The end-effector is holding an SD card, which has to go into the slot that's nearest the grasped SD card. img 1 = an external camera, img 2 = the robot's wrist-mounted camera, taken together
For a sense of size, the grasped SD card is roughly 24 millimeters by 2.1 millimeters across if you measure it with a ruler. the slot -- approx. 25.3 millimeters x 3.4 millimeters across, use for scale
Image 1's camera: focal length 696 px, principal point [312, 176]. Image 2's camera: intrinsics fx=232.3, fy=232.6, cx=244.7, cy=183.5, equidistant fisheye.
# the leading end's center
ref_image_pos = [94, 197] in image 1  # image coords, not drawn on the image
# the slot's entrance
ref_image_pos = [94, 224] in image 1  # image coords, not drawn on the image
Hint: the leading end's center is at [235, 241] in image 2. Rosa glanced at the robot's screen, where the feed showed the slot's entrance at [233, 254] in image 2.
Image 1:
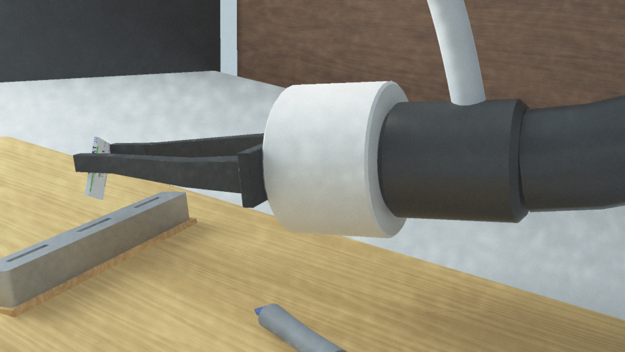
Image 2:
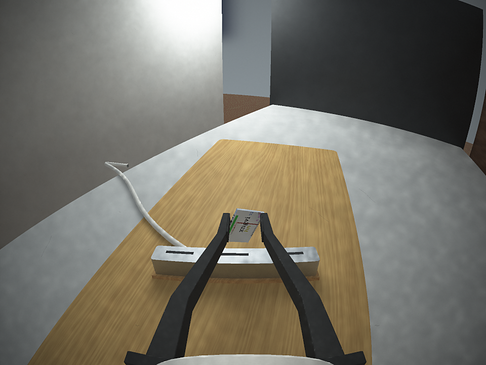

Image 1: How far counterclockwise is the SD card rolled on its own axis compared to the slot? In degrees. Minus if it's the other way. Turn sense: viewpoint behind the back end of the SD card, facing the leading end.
23
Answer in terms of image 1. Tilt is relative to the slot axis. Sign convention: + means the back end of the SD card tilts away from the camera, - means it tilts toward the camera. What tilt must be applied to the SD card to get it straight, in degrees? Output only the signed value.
-15
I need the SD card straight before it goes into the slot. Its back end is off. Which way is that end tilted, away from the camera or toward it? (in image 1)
Away from the camera.
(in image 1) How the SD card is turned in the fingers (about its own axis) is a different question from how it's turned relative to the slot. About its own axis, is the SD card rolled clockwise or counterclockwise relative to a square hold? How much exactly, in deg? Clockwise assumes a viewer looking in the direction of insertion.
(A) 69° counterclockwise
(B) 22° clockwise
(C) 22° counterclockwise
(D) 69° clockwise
C
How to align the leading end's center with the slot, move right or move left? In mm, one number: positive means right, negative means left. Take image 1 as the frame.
-2.1
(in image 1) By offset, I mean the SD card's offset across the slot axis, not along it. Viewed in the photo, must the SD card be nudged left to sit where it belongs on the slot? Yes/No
Yes
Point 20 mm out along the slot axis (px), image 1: [88, 189]
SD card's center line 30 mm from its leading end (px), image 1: [103, 144]
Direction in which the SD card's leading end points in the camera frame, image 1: [-0.13, 0.98, -0.13]
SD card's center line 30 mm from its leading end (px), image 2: [250, 212]
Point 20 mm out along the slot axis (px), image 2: [233, 235]
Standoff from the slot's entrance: 15.1 mm
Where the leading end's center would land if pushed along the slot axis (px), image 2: [235, 255]
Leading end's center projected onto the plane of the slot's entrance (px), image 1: [98, 224]
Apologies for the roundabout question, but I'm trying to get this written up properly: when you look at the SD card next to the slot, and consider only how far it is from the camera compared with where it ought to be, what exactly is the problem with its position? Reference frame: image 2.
It's too close to the camera
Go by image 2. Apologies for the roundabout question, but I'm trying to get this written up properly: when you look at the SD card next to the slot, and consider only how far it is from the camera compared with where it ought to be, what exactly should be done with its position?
Move it farther from the camera
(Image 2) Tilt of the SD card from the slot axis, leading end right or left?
Left
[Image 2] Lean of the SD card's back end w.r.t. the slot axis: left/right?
Right
